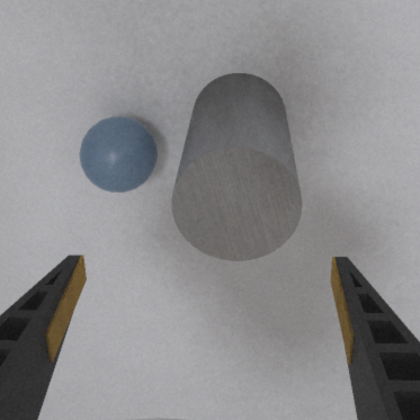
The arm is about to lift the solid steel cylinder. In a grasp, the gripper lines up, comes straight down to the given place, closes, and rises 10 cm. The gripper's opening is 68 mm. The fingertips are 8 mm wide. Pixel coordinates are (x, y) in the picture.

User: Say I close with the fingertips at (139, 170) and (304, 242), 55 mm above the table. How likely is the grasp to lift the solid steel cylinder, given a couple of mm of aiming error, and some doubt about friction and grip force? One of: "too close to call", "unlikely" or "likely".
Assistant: too close to call
